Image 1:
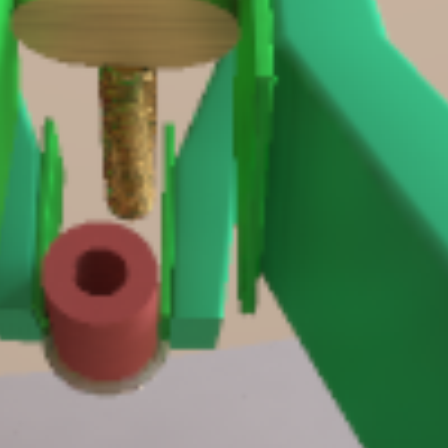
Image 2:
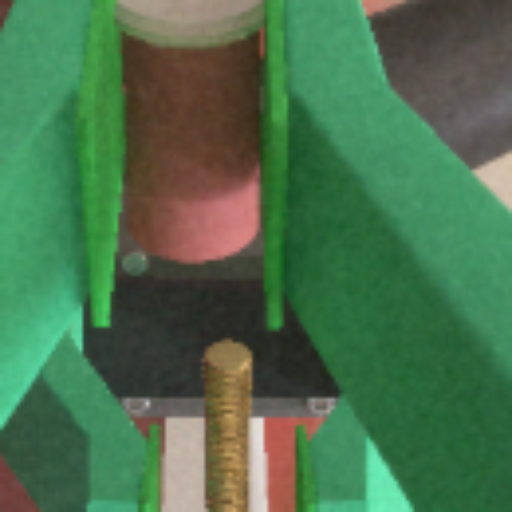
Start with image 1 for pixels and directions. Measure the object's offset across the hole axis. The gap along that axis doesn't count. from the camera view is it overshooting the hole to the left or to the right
to the right
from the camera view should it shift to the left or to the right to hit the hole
to the left
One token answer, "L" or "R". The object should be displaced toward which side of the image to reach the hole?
L
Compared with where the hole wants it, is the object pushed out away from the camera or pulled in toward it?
Pushed out
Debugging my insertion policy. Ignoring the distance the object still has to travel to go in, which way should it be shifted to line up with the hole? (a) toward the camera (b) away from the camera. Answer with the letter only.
a
